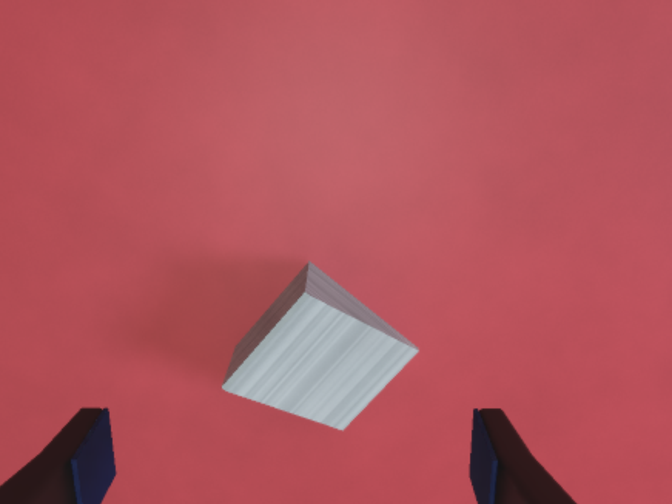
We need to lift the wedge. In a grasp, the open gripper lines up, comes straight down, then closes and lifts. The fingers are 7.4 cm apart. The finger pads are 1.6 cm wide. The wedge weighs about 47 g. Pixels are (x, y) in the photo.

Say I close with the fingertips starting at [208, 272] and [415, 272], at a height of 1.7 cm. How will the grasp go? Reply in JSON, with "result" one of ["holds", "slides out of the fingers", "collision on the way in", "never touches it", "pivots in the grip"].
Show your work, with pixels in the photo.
Way in: clear.
The fingers overlap it by 1.9 cm from their tips.
They meet a corner or a slope.
That's too steep for friction to hold.
Answer: {"result": "slides out of the fingers"}
